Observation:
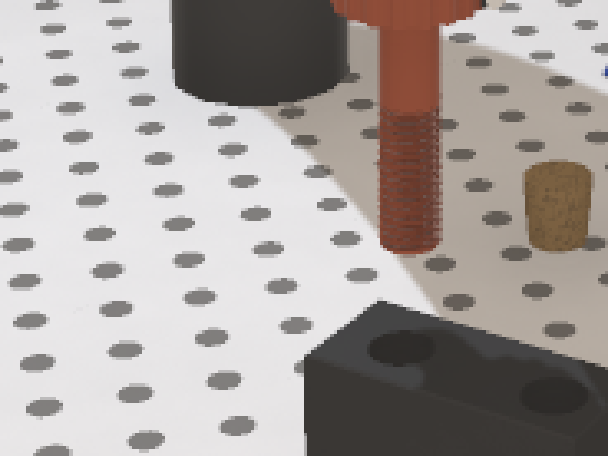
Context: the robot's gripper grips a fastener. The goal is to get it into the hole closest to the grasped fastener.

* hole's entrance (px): [401, 348]
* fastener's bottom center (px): [410, 241]
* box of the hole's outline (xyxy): [367, 331, 436, 366]
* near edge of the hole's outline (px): [401, 366]
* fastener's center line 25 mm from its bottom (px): [410, 151]
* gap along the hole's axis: 23.9 mm
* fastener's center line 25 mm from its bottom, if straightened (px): [410, 151]
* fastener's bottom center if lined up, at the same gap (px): [401, 262]
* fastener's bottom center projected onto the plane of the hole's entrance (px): [410, 326]
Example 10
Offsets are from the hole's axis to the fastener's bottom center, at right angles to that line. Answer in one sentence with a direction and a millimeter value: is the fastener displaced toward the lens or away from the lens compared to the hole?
It is displaced 10.6 mm away from the lens.
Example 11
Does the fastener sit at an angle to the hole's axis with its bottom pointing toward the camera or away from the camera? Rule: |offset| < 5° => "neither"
neither
